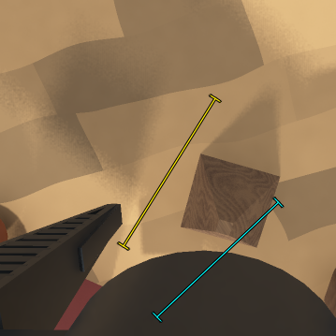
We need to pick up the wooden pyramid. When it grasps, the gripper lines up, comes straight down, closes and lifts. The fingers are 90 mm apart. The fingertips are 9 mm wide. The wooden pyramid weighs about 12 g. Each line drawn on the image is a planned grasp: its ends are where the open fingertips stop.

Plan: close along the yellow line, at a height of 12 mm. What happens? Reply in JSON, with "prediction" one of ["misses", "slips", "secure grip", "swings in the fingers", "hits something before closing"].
{"prediction": "misses"}
